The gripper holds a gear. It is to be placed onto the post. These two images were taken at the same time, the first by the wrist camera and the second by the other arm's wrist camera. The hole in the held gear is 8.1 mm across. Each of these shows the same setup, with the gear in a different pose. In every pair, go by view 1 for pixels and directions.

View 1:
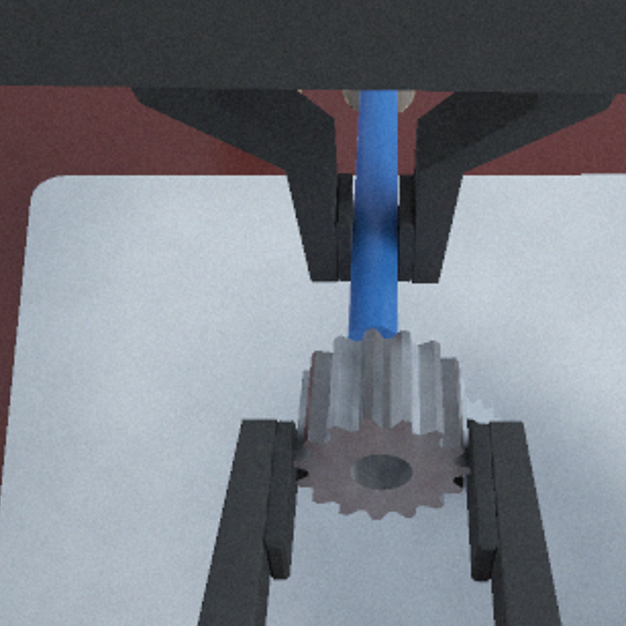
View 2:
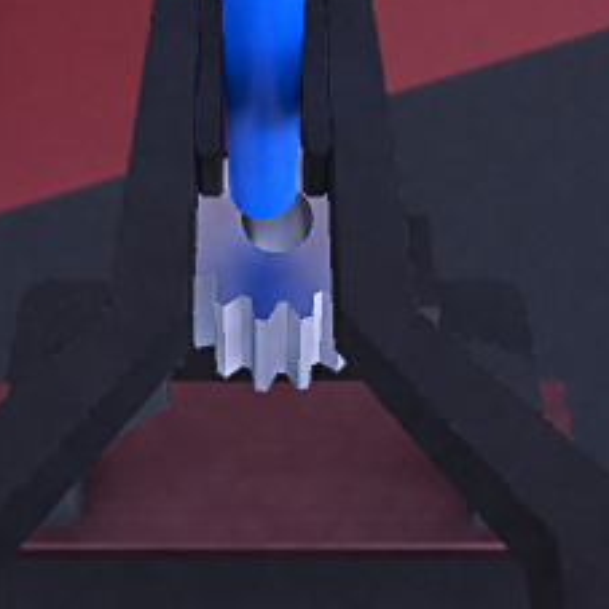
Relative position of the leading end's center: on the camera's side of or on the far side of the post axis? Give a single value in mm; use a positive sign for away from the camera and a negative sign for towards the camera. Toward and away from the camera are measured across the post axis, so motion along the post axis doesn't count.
-0.1
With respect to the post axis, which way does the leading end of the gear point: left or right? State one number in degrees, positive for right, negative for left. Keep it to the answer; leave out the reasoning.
0
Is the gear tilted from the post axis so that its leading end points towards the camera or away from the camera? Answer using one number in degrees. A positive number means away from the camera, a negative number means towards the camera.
6
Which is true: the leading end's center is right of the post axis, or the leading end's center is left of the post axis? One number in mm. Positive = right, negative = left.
1.6
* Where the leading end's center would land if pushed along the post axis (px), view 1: [383, 340]

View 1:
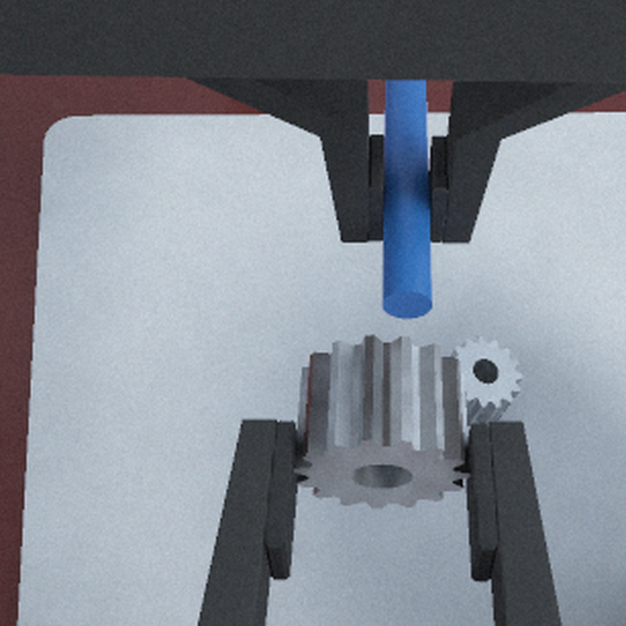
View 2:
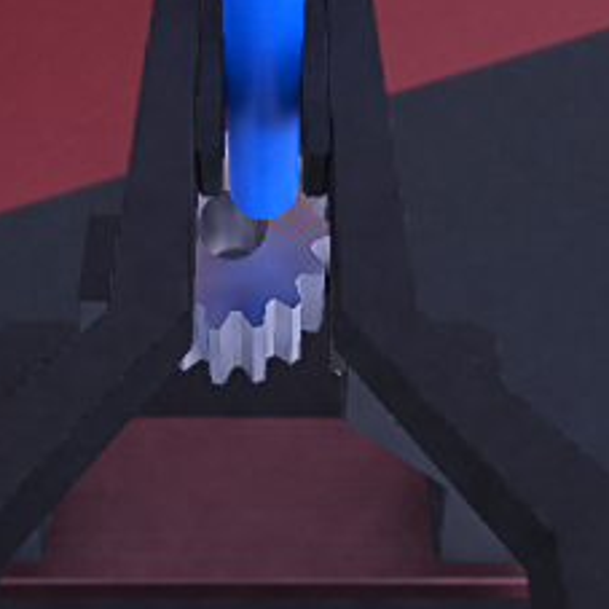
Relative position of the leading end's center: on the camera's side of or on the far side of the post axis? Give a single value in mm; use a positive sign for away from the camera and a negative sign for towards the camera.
1.1
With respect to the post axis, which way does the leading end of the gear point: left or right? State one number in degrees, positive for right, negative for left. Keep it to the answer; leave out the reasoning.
0
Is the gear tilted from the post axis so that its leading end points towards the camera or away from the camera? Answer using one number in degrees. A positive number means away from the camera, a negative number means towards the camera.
0
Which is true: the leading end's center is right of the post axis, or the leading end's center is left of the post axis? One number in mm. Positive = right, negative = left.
-3.5
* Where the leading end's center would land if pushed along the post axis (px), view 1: [383, 309]

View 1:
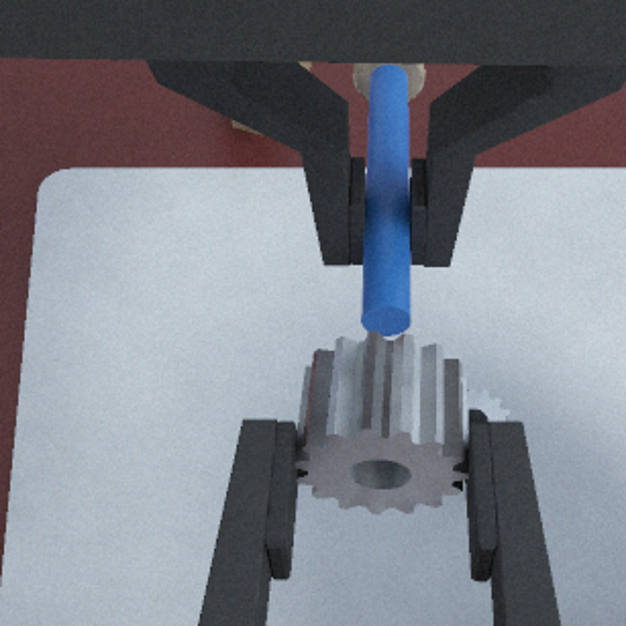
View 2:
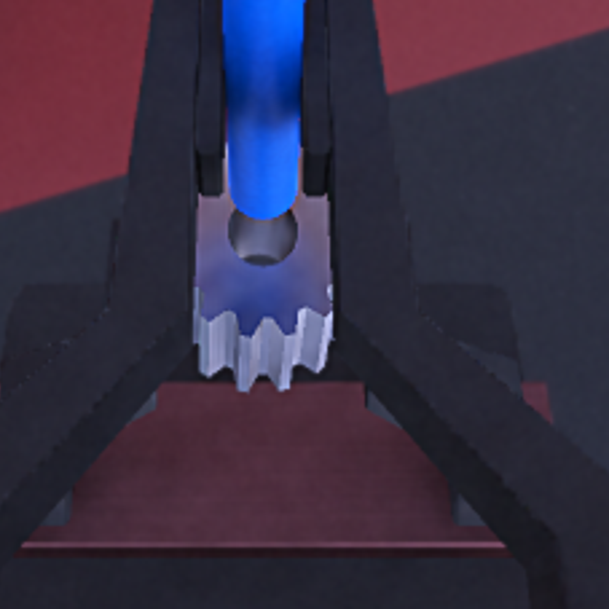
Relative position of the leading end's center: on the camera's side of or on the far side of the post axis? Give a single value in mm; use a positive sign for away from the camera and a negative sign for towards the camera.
0.0
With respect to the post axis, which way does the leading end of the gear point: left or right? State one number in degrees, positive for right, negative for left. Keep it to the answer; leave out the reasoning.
2
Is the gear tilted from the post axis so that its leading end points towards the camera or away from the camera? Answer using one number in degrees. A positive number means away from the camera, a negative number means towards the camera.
0
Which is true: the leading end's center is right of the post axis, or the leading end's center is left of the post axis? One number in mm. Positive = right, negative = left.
0.0
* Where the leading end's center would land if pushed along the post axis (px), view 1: [386, 321]
